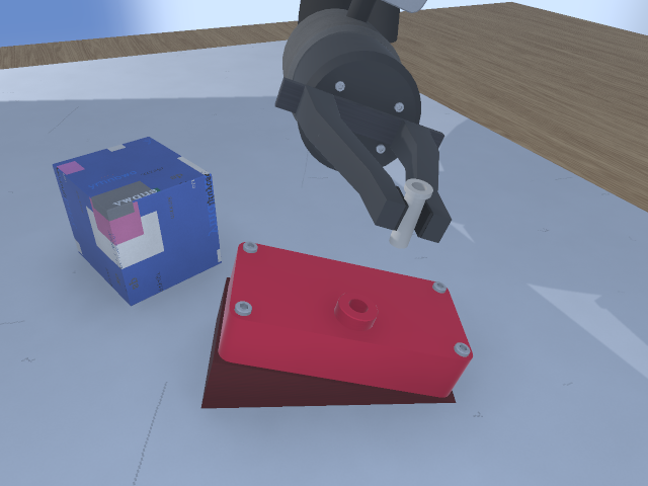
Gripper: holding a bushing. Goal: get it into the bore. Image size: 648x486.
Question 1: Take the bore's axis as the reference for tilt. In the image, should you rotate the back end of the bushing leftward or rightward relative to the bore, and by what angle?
Rightward, 3.3°
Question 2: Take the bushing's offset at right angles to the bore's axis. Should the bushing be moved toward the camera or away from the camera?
away from the camera
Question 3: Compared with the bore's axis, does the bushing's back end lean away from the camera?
No
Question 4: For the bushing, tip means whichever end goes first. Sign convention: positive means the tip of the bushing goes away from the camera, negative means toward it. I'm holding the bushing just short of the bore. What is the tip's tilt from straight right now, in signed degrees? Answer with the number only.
5.9
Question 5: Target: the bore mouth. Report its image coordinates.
(358, 305)
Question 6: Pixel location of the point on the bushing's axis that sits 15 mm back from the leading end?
(410, 210)
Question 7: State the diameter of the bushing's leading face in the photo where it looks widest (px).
20 px
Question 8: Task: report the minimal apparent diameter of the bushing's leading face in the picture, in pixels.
11 px
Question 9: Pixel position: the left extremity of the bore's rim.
(349, 301)
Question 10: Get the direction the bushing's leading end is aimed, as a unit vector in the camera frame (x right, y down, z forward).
[-0.19, 0.76, 0.62]
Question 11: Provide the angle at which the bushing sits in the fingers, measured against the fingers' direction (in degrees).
97.3 degrees
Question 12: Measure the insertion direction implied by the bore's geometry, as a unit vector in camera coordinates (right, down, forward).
[-0.28, 0.79, 0.54]
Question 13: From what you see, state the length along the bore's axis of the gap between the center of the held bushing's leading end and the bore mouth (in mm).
37 mm
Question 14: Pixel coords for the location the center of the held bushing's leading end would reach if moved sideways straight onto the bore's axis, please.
(389, 235)
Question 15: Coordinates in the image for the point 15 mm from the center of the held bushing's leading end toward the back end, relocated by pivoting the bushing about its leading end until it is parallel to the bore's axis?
(413, 209)
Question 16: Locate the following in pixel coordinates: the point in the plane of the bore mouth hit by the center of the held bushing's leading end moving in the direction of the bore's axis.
(366, 312)
